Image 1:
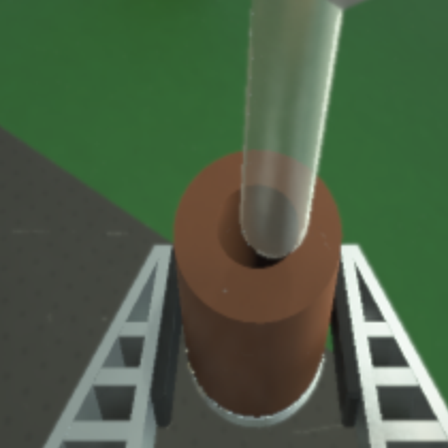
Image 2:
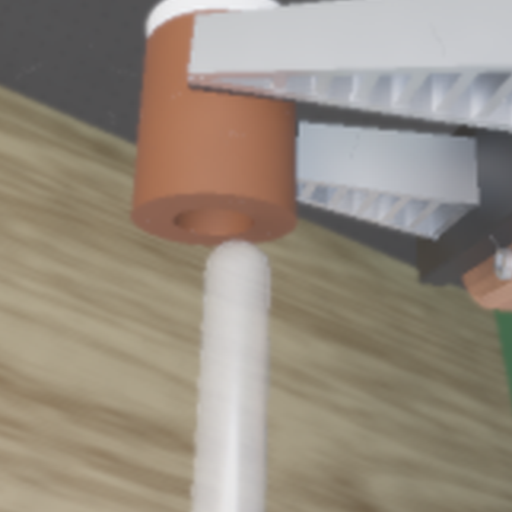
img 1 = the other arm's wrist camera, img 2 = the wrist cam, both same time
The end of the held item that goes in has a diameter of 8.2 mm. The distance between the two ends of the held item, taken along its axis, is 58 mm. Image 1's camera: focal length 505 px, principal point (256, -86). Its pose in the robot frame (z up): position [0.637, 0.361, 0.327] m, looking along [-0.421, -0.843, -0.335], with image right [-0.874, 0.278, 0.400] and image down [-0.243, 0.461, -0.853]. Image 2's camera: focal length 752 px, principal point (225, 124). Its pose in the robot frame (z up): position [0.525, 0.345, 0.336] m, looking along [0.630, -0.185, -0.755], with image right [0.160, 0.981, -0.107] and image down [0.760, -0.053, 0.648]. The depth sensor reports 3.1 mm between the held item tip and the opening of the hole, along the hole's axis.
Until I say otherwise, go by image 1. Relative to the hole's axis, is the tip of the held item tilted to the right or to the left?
Left

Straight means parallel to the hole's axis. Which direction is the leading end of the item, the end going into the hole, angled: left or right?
left

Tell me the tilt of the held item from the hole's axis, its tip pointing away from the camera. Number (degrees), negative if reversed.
-1

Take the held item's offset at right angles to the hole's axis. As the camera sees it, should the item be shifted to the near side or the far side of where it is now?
the far side
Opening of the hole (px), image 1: (257, 223)
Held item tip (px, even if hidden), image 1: (271, 236)
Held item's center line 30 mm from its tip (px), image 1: (291, 53)
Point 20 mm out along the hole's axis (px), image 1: (260, 120)
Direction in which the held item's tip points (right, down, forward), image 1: [-0.05, 0.88, 0.46]
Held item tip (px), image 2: (239, 242)
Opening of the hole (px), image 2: (213, 222)
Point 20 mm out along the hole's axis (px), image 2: (207, 378)
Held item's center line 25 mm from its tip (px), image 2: (231, 450)
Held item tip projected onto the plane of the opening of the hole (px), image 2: (239, 219)
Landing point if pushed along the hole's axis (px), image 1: (271, 250)
